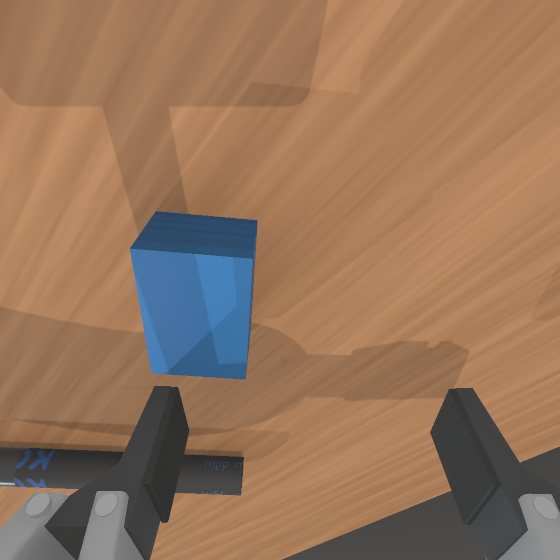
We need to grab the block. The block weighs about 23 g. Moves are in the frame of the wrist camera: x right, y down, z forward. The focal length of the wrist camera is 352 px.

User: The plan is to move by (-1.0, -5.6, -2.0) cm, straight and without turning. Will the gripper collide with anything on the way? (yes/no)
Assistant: yes

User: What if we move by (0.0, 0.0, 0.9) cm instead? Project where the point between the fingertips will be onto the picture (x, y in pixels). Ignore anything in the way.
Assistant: (309, 400)

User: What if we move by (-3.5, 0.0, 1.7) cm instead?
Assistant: (213, 394)

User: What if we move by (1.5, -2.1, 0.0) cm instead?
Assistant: (357, 345)
